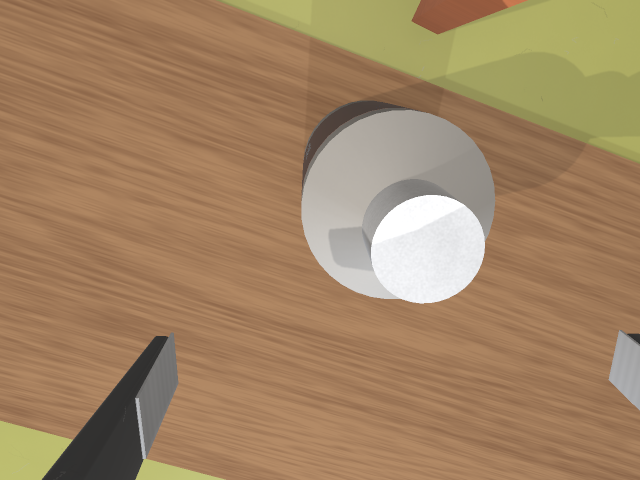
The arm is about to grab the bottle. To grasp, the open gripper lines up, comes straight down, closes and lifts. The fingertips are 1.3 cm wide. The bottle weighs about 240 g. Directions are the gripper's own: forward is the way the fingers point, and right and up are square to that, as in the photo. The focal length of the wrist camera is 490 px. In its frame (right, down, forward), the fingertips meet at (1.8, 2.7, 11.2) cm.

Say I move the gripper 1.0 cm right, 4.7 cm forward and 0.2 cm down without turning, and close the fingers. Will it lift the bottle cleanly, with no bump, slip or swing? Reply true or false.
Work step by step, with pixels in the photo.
Open fingertips: (247, 285) and (558, 284)
Their height above the table: 10.4 cm
Way in: clear.
The fingers overlap it by 0.8 cm from their tips.
They meet a corner or a slope.
That's too steep for friction to hold.
Answer: false
